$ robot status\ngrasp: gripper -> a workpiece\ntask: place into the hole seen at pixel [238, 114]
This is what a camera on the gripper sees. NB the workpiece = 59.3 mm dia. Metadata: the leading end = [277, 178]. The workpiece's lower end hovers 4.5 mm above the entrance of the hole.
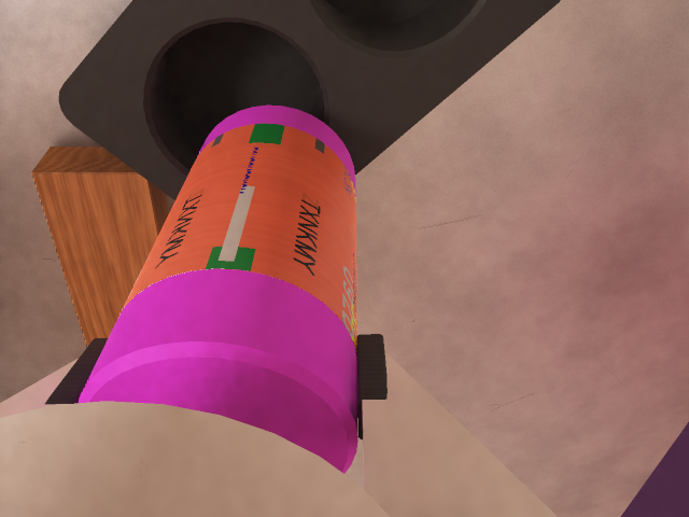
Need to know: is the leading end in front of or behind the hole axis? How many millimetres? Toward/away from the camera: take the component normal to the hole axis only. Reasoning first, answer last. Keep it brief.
Leading end at [277, 178], hole at [238, 114]
Gap along the axis ≈ 4.5 mm
Pushed straight in, it lands at [277, 172]
Its miss has a component of 54.7 px away from the viewer
Scale that way ≈ 2.47 px/mm
Offset = 54.7 / 2.47 = 22.1 mm
=> 22.1 mm behind

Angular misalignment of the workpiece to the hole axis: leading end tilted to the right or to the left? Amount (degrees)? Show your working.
Leading end at [277, 178]
50 mm back along its center line: [260, 256]
If it were straight, that would be at [277, 255]
The difference has a component of 17.1 px to the left
At about 3.26 px/mm, that's 17.1 / 3.26 = 5.2 mm
Its tail end leans asin(5.2 / 50) = 6° that way, so its leading end points to the right
=> 6° right
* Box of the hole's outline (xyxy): [148, 24, 324, 188]
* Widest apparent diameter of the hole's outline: 179 px
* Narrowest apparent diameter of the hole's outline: 162 px
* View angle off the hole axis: 23°
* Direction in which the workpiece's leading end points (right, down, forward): [0.00, -0.60, 0.80]
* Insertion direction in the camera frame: [-0.11, -0.60, 0.79]
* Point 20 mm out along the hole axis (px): [235, 137]
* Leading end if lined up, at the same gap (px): [238, 119]
